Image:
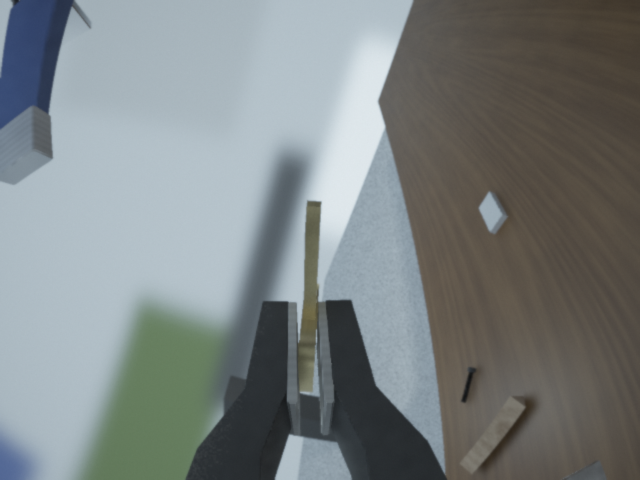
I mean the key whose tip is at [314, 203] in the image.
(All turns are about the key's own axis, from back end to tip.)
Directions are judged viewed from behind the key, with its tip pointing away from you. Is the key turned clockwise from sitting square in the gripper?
no
